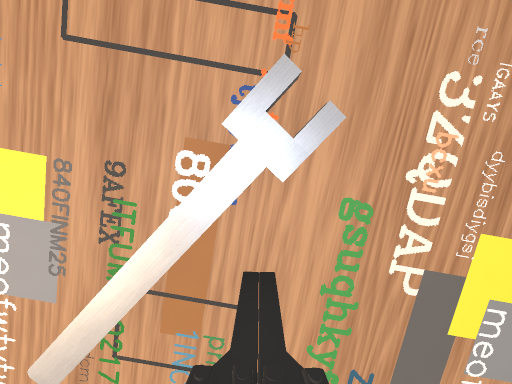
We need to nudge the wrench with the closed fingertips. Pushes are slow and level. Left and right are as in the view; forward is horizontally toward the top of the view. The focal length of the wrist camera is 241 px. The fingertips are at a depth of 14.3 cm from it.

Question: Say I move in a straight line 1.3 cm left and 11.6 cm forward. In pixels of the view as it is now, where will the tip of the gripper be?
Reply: [233, 77]

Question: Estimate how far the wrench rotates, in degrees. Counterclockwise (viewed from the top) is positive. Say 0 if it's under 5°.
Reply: 25

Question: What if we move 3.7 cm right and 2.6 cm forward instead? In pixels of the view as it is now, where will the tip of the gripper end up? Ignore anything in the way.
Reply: [323, 244]

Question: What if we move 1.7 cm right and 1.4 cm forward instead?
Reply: [287, 263]
